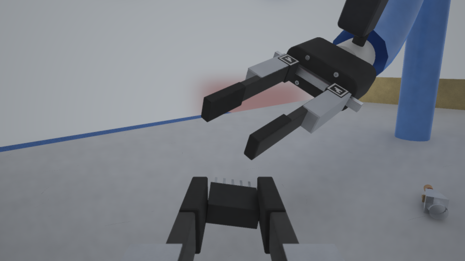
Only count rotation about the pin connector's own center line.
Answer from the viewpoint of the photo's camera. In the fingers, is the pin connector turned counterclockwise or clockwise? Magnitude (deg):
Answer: clockwise, 9 degrees
